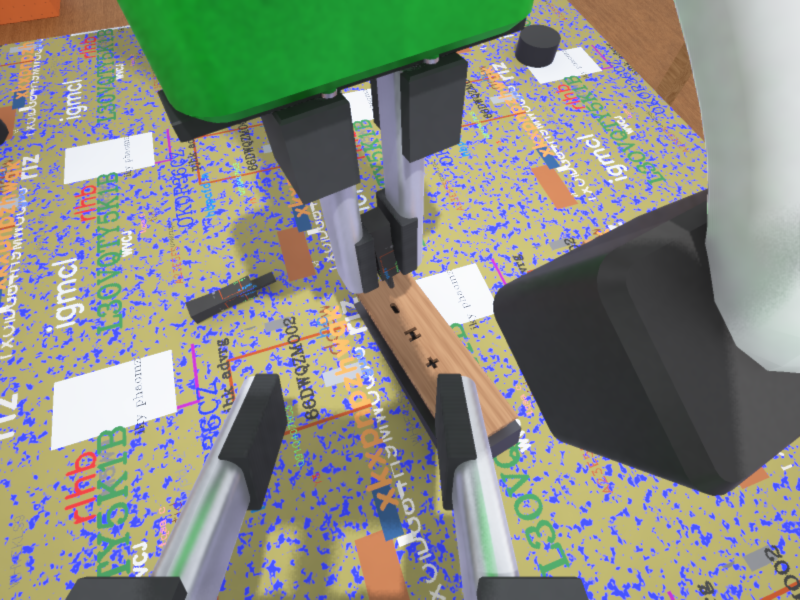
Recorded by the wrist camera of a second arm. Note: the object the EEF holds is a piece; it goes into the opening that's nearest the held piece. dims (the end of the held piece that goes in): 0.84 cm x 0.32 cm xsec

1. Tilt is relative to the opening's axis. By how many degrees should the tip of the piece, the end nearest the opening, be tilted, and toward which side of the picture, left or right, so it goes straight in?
4° to the left
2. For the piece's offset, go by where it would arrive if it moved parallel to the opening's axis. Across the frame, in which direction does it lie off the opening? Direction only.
left
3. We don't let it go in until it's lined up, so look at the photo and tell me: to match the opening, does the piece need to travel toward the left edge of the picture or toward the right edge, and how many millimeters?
Toward the right edge, 1.4 mm
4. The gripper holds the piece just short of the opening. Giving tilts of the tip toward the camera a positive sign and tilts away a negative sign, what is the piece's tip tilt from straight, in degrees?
-8°
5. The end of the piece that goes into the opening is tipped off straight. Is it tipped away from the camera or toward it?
away
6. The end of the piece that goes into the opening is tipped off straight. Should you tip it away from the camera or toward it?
toward
